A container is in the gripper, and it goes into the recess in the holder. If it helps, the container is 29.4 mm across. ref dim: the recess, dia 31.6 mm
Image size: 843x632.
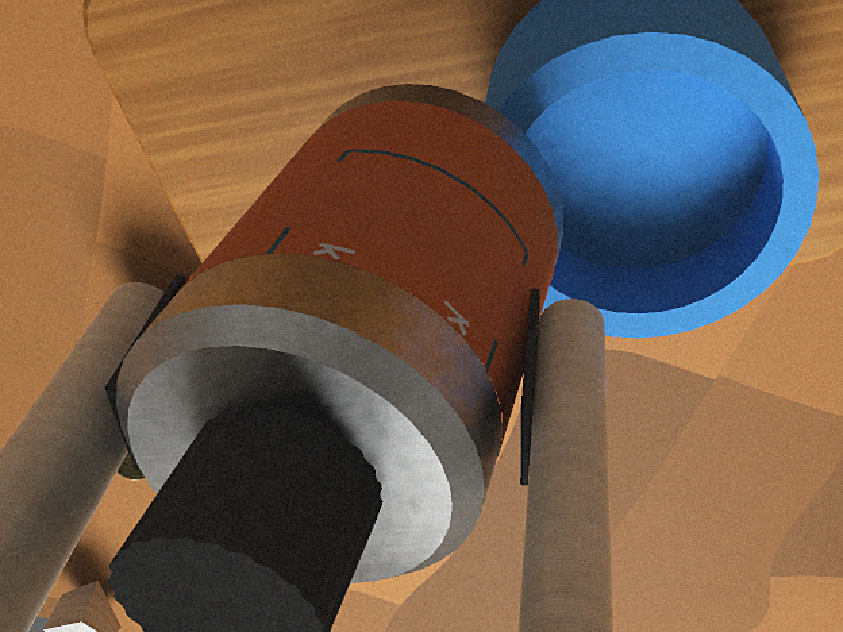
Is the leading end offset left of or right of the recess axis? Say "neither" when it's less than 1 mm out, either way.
Left
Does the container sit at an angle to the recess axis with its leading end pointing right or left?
Right
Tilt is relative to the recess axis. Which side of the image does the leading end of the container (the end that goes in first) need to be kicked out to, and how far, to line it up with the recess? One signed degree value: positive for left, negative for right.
8.6°
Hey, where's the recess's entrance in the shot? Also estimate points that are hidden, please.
(642, 202)
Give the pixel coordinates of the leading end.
(437, 202)
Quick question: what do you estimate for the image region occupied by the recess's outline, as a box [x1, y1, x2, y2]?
[505, 70, 782, 313]
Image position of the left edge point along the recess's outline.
(504, 194)
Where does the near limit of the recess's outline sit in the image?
(660, 70)
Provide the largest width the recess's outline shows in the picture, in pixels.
279 px
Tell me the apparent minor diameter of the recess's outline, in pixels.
241 px
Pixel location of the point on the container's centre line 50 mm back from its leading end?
(243, 561)
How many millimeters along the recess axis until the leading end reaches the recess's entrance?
2.0 mm
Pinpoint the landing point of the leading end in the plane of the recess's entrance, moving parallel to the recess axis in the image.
(439, 193)
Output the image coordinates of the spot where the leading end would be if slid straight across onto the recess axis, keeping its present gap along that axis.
(644, 212)
